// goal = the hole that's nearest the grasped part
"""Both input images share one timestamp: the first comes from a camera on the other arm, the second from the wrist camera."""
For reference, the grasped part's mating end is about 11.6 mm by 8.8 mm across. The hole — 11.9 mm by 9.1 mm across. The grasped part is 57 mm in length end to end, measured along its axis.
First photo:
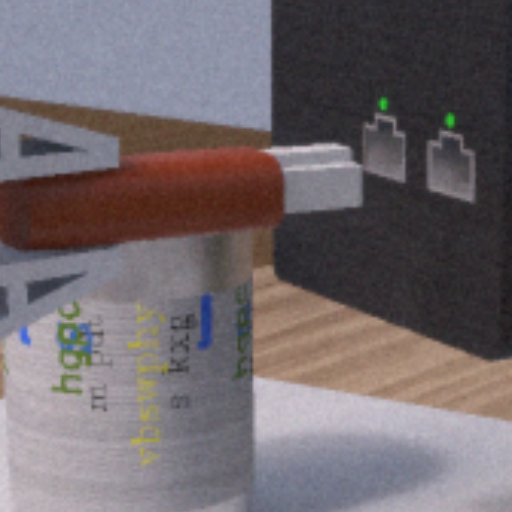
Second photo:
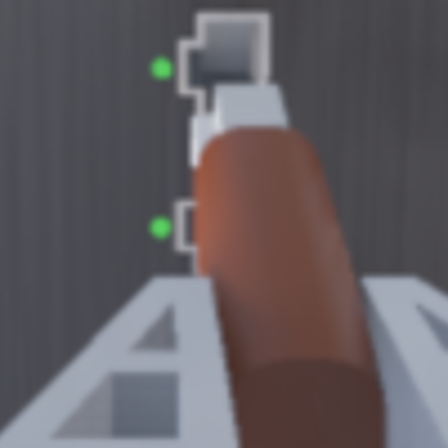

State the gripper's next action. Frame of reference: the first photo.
It's lined up and straight, so push it straight in.
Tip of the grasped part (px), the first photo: (344, 179)
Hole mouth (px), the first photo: (451, 170)
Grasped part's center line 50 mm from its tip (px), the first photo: (52, 205)
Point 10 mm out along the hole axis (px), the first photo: (401, 175)
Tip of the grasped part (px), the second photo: (244, 136)
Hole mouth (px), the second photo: (232, 67)
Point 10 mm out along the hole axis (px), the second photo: (237, 98)
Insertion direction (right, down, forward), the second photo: [0.00, -0.25, 0.97]
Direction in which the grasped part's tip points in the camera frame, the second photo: [0.00, -0.24, 0.97]
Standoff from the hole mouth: 21.0 mm
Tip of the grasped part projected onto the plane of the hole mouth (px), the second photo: (232, 67)
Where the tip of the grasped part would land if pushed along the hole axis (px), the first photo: (451, 170)
